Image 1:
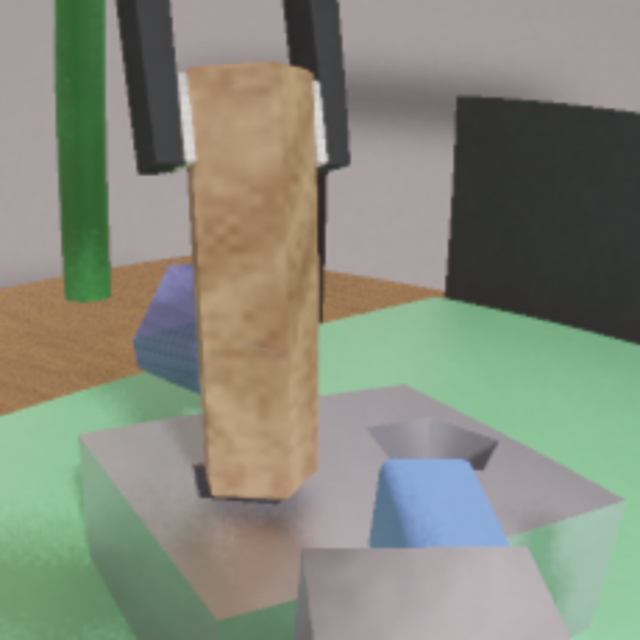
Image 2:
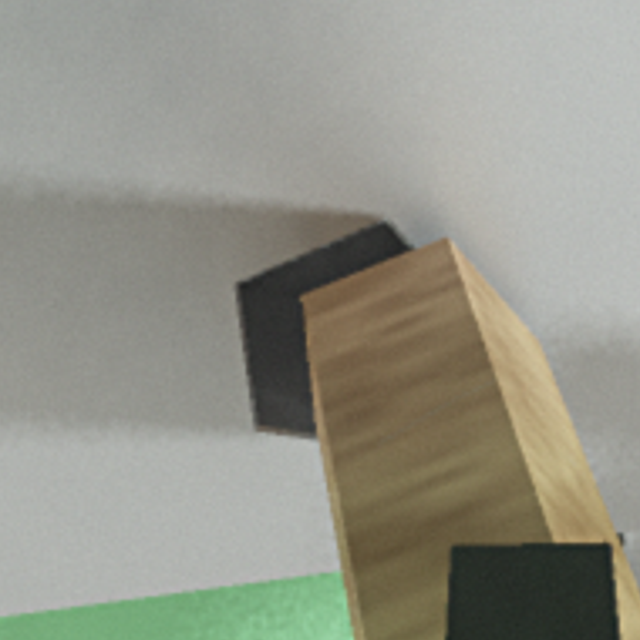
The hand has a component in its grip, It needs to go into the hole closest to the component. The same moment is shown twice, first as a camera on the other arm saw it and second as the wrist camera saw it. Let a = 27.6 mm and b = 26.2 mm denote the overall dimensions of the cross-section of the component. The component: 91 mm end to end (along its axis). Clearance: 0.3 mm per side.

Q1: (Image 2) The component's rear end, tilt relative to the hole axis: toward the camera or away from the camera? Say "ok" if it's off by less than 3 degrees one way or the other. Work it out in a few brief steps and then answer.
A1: Tip at x=412, y=351
30 mm back along its center line: x=452, y=495
If it were straight, that would be at x=461, y=485
The difference has a component of 7.2 px away from the camera
At about 8.55 px/mm, that's 7.2 / 8.55 = 0.8 mm
Its rear end leans asin(0.8 / 30) = 2° that way, so its tip points toward the camera
Final answer: ok
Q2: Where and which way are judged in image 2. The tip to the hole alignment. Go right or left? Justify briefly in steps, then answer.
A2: Tip at x=412, y=351, hole at x=355, y=346
Gap along the axis ≈ 2.7 mm
Pushed straight in, it lands at x=408, y=341
Its miss has a component of 52.2 px right
Scale that way ≈ 8.76 px/mm
Offset = 52.2 / 8.76 = 6.0 mm
Final answer: Left
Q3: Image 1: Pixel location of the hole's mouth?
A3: x=246, y=478
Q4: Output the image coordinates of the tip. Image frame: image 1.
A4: x=257, y=477
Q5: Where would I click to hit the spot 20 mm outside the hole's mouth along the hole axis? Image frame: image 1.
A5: x=247, y=399
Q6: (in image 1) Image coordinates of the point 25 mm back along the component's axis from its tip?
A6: x=254, y=374
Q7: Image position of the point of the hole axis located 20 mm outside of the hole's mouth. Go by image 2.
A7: x=381, y=431
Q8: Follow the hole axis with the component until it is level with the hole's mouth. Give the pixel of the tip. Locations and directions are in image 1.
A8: x=257, y=488
